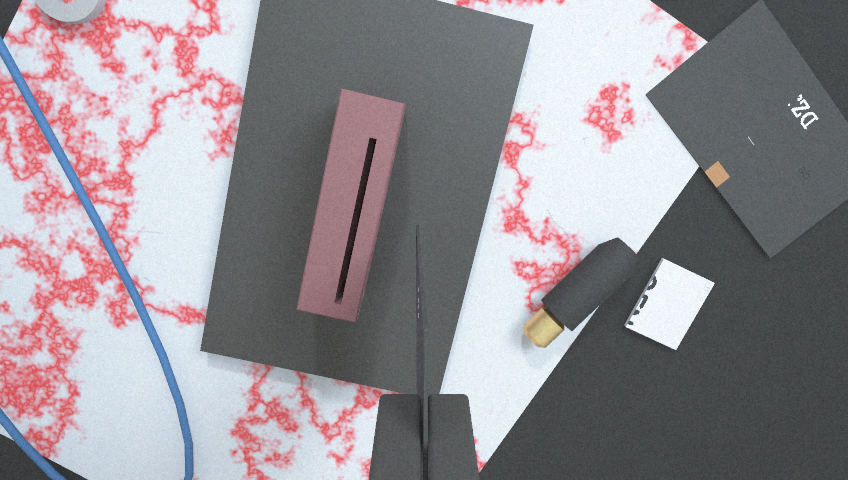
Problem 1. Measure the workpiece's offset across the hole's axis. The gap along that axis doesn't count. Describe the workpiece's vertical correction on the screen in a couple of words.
Move it up

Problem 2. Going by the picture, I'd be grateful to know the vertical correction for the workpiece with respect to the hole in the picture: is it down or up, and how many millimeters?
Up, 27 mm

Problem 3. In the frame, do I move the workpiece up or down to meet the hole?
up

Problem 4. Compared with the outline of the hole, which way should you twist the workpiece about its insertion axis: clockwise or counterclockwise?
Twist it clockwise.

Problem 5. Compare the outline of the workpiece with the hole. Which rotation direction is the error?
Counterclockwise

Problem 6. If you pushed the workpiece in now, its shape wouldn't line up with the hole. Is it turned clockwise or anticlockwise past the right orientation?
It's turned anticlockwise past it.

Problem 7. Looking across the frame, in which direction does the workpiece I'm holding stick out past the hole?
To the right.

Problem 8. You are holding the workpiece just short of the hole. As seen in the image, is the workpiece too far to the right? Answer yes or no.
Yes

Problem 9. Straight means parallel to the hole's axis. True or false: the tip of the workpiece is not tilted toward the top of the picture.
False

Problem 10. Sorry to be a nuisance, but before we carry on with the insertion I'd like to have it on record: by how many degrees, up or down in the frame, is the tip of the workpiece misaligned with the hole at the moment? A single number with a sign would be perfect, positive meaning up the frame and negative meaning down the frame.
+3°

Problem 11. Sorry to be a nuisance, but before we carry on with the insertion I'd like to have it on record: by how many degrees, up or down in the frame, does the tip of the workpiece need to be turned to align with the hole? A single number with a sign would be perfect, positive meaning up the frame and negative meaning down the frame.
-3°
